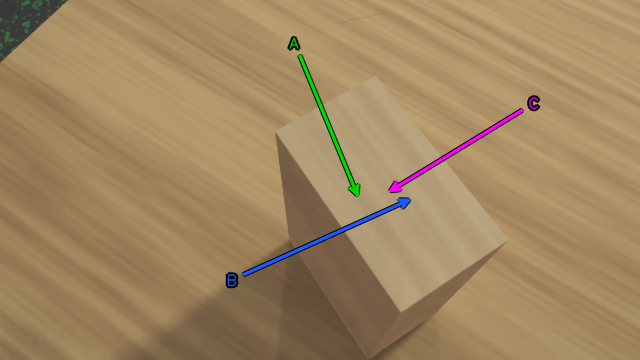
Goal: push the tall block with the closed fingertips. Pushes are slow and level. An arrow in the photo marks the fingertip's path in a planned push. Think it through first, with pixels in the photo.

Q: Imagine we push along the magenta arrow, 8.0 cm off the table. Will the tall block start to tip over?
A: Center of mass: (371, 239)
Path: (521, 110) to (391, 190)
The push is 8.0 cm up, and the edge of the base is 1.5 cm past the center of mass.
Tipping takes table friction over about 0.2, and most tables have more.
Answer: Yes
